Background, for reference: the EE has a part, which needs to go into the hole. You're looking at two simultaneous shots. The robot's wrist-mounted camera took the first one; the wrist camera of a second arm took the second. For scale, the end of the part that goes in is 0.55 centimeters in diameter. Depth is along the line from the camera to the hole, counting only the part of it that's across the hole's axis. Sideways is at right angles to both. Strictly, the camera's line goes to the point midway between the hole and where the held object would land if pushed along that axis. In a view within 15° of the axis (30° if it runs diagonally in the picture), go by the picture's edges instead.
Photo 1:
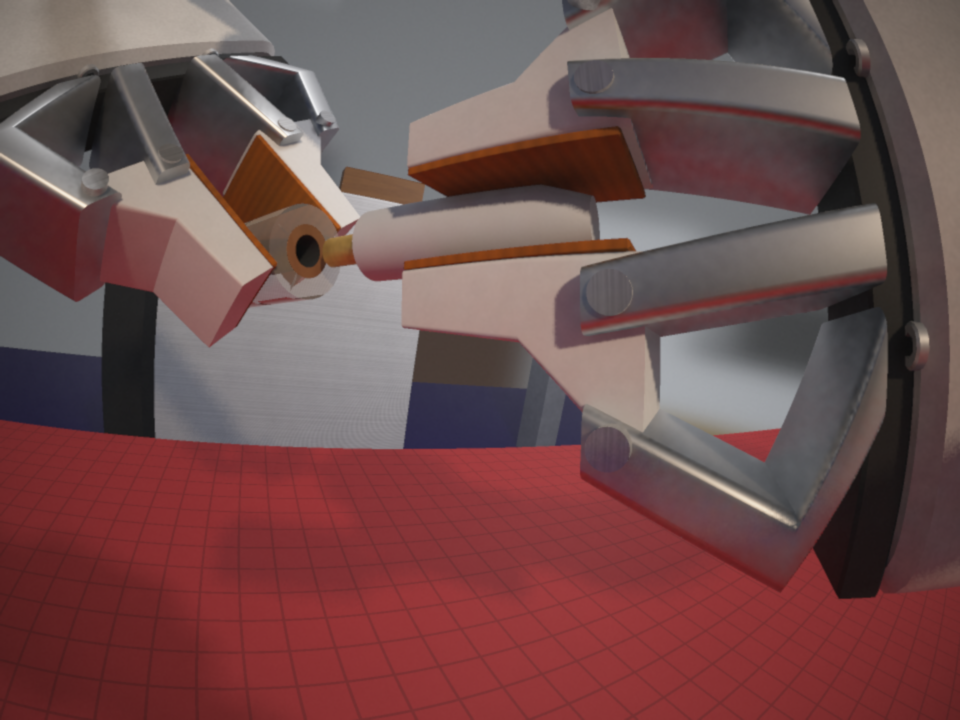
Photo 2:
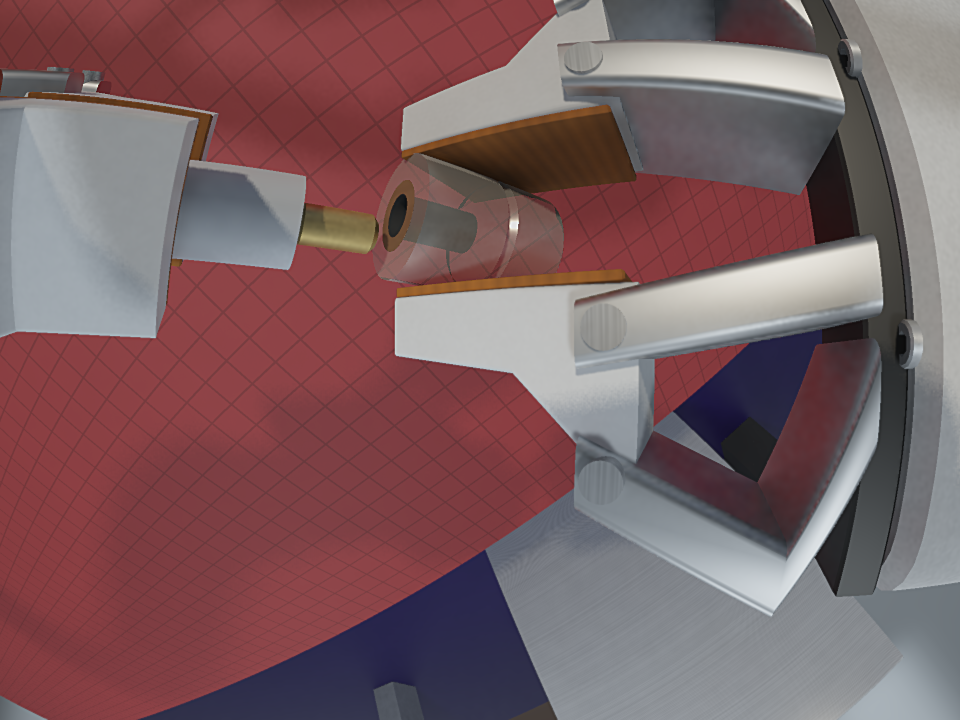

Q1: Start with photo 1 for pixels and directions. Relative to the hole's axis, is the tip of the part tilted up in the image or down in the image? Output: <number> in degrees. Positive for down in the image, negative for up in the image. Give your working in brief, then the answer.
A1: Tip at (329, 253)
30 mm back along its center line: (476, 233)
If it were straight, that would be at (472, 228)
The difference has a component of 5.8 px down in the image
At about 6.61 px/mm, that's 5.8 / 6.61 = 0.9 mm
Its back end leans asin(0.9 / 30) = 2° that way, so its tip points up in the image
Answer: -2
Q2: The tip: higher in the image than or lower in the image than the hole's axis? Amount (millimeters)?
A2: Lower, 1.3 mm
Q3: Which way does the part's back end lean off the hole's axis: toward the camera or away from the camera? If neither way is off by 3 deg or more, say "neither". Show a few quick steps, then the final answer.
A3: If it were straight, the part would be seen about 45° from end-on
It's seen about 47° from end-on
Its back end leans 47 - 45 = 2° away from the camera, so its tip points toward the camera
Answer: neither
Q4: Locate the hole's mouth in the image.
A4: (307, 251)
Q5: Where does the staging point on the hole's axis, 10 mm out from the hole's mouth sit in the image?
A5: (346, 242)
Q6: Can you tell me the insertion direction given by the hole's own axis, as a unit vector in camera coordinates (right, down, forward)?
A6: [-0.89, -0.01, 0.45]
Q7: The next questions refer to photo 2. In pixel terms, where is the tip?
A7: (374, 235)
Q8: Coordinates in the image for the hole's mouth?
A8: (397, 215)
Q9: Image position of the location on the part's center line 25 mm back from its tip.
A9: (189, 209)
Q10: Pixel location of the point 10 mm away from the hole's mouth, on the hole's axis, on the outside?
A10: (327, 199)
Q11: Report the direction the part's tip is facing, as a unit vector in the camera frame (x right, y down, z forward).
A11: [0.84, 0.06, 0.54]
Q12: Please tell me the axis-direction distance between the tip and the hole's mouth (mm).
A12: 2.3 mm
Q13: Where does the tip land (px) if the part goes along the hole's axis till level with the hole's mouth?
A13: (389, 238)
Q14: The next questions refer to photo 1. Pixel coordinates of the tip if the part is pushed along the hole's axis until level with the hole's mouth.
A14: (321, 255)
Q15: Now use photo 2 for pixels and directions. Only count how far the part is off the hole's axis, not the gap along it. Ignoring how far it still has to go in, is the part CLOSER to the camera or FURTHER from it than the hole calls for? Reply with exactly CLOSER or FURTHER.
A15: FURTHER
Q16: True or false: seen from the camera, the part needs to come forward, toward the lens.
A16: True
